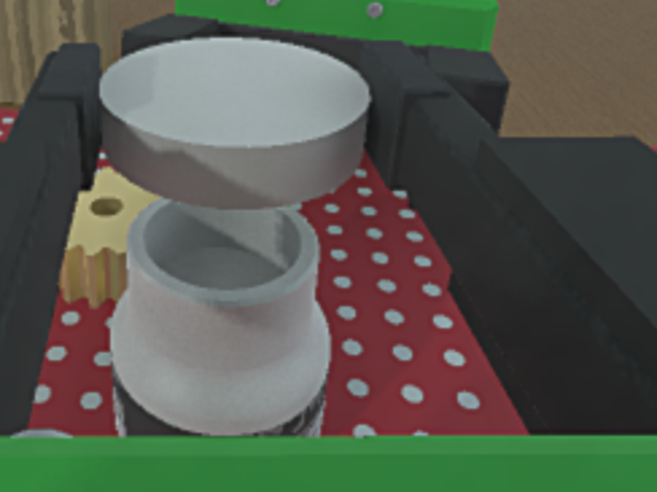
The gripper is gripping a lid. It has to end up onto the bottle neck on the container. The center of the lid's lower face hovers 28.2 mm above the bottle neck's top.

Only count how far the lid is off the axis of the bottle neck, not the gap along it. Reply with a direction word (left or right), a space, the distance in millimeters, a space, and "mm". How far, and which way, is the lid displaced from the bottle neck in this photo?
right 1 mm
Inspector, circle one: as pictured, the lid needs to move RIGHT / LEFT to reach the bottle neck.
Left
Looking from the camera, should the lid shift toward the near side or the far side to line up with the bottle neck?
Far side
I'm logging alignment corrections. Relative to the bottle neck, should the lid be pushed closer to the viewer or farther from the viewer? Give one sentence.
It should be pushed farther from the viewer.
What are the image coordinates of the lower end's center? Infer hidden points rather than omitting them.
(229, 137)
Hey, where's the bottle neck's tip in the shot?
(221, 235)
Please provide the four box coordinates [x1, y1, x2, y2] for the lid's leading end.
[103, 85, 362, 211]
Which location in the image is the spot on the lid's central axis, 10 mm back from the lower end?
(231, 88)
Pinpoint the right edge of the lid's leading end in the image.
(360, 141)
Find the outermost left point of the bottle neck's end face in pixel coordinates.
(130, 230)
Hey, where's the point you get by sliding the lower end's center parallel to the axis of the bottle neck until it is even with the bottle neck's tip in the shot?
(225, 257)
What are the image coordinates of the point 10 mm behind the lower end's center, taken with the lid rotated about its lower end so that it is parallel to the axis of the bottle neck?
(231, 88)
